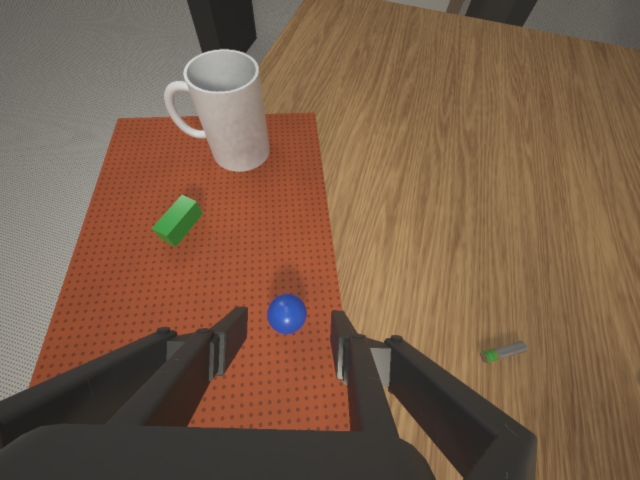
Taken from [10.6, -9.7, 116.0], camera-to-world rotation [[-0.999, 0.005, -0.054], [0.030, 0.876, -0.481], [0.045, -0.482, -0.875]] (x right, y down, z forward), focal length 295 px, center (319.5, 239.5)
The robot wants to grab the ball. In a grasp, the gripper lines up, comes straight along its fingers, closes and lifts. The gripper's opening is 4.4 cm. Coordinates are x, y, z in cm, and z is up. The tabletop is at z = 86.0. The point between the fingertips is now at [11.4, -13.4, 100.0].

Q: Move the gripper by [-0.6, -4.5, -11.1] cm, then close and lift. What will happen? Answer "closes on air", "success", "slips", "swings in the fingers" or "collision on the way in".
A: collision on the way in

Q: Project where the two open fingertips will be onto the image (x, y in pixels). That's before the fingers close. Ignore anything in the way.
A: [278, 301] and [325, 303]

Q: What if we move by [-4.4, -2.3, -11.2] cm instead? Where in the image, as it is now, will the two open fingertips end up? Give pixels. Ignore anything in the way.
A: [320, 325] and [368, 326]
